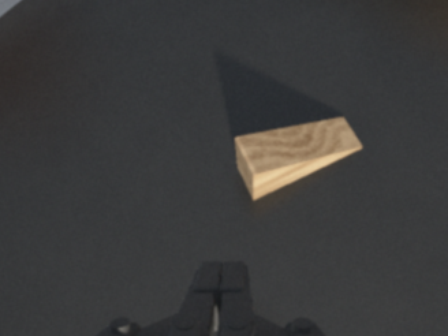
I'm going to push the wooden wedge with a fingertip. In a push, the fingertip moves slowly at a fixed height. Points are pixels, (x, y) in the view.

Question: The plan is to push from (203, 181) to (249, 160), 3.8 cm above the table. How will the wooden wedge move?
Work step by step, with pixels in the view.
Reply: In the view, it goes mostly right.
The center of mass is at (286, 155). Projected to the push's height, it's at (288, 142).
The push's line passes through the center of mass.
Pushing right, through the center of mass, slides it with almost no turn.
Answer: It slides along with almost no turn.
